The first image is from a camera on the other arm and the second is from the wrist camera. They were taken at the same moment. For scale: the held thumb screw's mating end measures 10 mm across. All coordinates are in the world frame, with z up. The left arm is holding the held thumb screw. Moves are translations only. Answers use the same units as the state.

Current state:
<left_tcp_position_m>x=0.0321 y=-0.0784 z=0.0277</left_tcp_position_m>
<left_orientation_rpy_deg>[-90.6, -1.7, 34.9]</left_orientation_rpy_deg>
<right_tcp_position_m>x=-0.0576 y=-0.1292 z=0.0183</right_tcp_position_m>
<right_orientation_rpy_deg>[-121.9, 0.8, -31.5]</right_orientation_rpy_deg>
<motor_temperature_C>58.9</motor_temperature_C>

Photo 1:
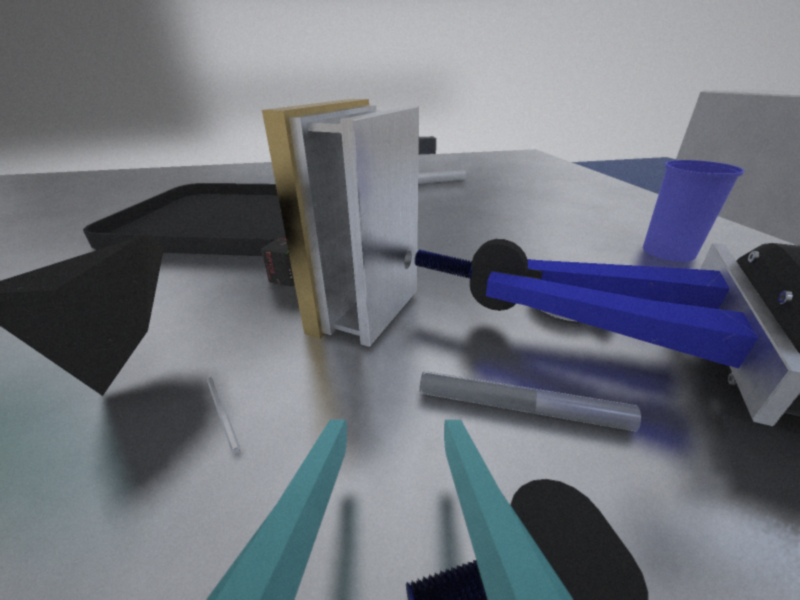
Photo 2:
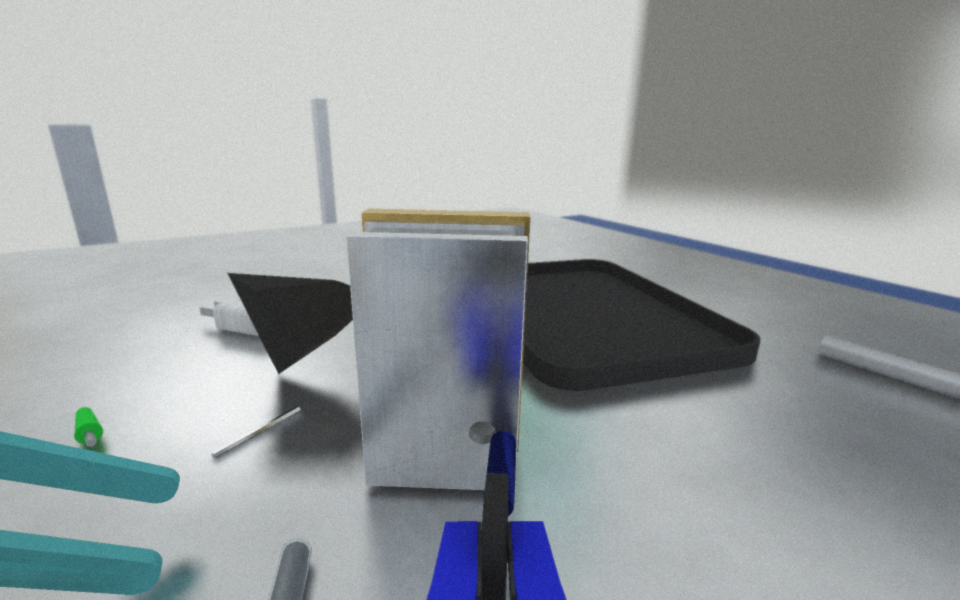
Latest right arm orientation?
[-121.9, 0.8, -31.5]
